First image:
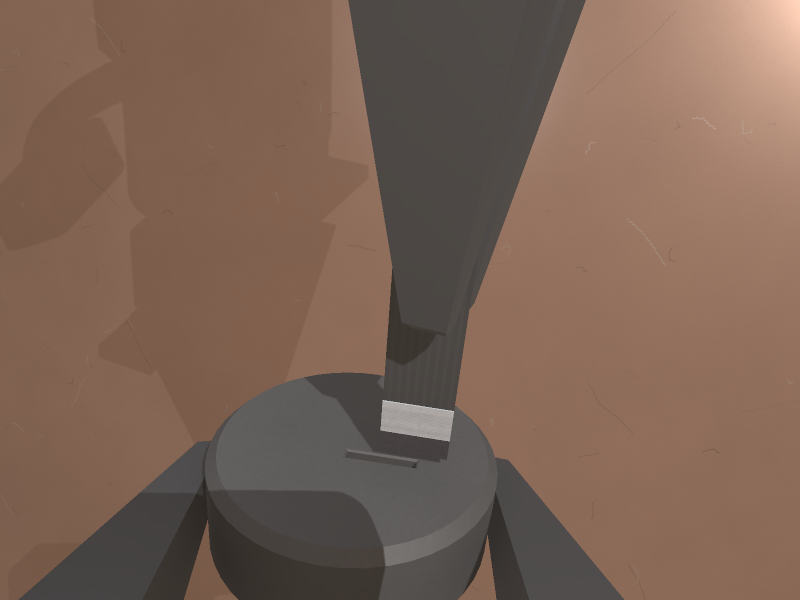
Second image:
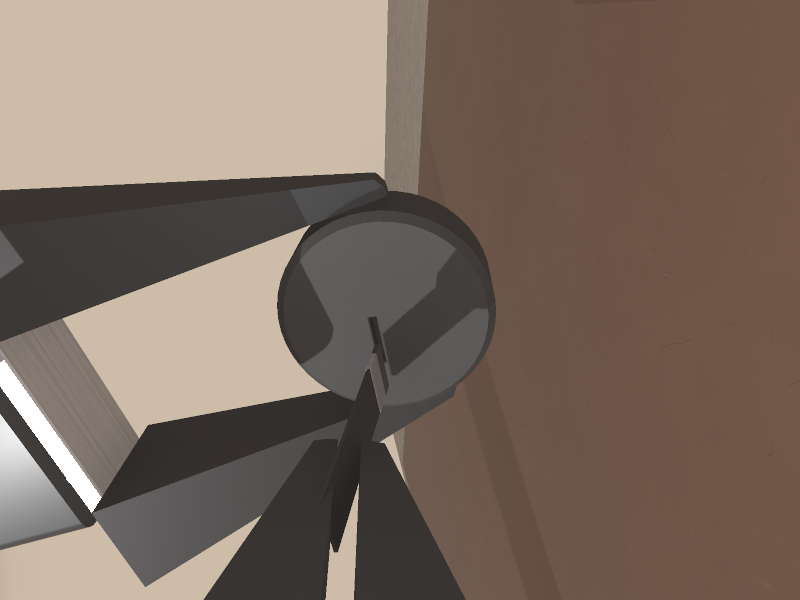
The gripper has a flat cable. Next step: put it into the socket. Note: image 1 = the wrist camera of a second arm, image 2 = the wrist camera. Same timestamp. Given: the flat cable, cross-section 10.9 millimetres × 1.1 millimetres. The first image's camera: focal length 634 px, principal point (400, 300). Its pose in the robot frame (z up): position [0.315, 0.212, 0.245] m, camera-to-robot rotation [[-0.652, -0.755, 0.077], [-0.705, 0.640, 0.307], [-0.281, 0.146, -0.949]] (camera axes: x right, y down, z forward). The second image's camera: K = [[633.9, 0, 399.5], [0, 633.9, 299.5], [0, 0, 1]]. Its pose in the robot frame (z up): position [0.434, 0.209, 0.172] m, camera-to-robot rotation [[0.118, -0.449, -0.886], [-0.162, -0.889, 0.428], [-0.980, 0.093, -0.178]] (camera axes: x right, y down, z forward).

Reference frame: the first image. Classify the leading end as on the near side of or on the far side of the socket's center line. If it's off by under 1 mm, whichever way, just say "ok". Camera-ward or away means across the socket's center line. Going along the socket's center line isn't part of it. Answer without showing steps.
ok
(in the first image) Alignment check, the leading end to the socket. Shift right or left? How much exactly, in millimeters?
5.1 mm left
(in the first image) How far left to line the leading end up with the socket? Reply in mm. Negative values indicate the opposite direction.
5.1
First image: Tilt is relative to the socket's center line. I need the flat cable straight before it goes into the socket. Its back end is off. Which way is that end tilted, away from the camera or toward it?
Toward the camera.
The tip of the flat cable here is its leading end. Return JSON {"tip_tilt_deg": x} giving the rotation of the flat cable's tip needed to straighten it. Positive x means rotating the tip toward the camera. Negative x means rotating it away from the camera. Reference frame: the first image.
{"tip_tilt_deg": 6}
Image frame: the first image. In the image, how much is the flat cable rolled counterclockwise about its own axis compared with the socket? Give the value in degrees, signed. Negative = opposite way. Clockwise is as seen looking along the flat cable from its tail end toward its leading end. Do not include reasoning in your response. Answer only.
-1
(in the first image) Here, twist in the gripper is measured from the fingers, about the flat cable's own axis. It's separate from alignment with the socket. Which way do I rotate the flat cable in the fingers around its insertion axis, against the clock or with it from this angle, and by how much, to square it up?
With the clock, 15°
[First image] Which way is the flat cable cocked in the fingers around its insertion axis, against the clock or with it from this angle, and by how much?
Against the clock, 15°
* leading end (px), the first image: (413, 452)
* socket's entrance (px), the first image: (380, 458)
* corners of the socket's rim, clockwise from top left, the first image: (347, 450), (416, 460), (415, 467), (345, 456)
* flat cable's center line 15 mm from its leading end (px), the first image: (421, 378)
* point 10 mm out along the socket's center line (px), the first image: (385, 407)
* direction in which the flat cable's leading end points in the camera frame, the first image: [-0.07, 0.85, 0.52]
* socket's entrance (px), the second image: (377, 340)
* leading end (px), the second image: (382, 365)
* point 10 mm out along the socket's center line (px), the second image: (373, 364)
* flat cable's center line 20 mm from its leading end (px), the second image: (363, 421)
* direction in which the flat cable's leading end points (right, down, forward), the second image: [0.16, -0.45, 0.88]
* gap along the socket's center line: 2.2 mm
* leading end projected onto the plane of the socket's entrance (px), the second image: (382, 360)
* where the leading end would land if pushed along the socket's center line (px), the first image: (412, 462)
